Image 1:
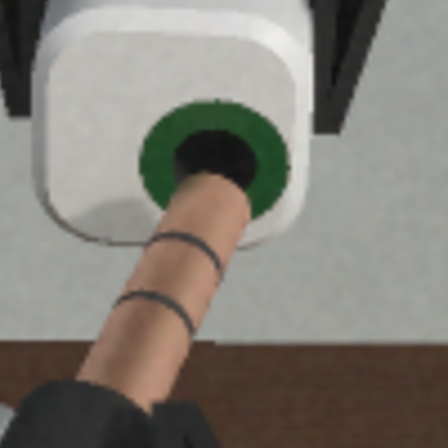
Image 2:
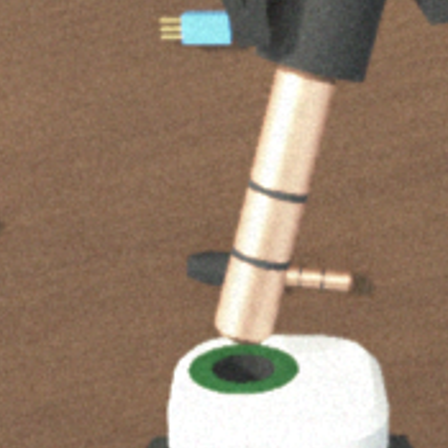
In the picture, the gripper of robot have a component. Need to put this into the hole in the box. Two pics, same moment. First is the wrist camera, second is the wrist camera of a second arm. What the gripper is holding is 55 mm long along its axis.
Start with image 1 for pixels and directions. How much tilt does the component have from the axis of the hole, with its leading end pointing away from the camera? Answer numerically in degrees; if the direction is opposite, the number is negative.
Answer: -5

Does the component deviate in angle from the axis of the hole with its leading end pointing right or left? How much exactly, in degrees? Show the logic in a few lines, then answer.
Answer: Leading end at [215, 199]
20 mm back along its center line: [138, 354]
If it were straight, that would be at [209, 344]
The difference has a component of 70.8 px left
At about 13.9 px/mm, that's 70.8 / 13.9 = 5.1 mm
Its tail end leans asin(5.1 / 20) = 15° that way, so its leading end points right
Answer: right, 15 degrees

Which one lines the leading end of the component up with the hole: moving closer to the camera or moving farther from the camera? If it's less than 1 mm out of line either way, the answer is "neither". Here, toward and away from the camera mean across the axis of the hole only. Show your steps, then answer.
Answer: Image 1: leading end at [215, 199], hole at [214, 165]
Image 2: leading end at [240, 337], hole at [243, 368]
Let g be the gap along the axis, d the offset away from image 1's camera, and s the offset to the right in image 1
s ≈ 0.2 mm
In image 1 it looks 2.7 mm out along the axis: 0.51 g + 0.86 d = 2.7
In image 2 it looks 3.4 mm out along the axis: 0.89 g + 0.46 d + 0.01 s = 3.4
Solving: g = 3.2 mm, d = 1.3 mm
Answer: closer
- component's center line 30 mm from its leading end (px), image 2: [309, 67]
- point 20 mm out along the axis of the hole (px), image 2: [239, 193]
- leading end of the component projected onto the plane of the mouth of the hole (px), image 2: [241, 362]
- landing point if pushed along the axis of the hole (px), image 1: [216, 179]
